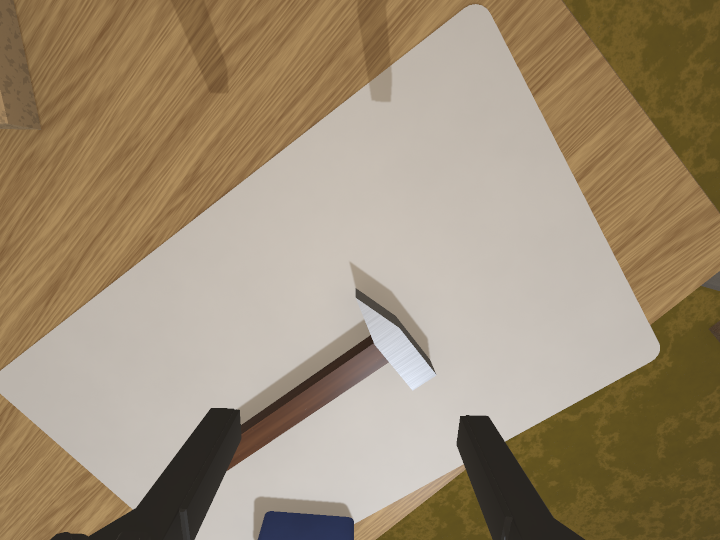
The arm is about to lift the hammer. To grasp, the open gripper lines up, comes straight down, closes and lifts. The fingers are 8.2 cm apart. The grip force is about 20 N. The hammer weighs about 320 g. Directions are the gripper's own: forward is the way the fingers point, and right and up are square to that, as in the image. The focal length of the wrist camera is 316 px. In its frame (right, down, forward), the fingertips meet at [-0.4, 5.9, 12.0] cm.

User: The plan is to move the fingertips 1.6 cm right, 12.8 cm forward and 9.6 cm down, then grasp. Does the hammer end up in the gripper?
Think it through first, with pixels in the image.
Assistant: Open fingertips: [321, 411] and [417, 414]
Their height above the table: 1.2 cm
Way in: a finger hits the hammer at [318, 408].
Answer: No

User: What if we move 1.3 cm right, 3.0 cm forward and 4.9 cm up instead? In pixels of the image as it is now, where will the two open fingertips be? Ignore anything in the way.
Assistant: [289, 278] and [478, 284]

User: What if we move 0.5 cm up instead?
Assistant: [241, 412] and [460, 419]

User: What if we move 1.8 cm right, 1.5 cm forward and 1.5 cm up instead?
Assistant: [296, 366] and [494, 372]

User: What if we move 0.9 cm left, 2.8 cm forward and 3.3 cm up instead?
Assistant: [238, 313] and [426, 319]

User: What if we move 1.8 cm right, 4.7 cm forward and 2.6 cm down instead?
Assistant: [307, 402] and [458, 406]

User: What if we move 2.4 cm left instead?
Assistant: [175, 421] and [393, 427]

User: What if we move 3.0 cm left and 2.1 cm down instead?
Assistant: [168, 465] and [377, 471]

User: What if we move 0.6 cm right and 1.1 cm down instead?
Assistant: [258, 447] and [470, 453]
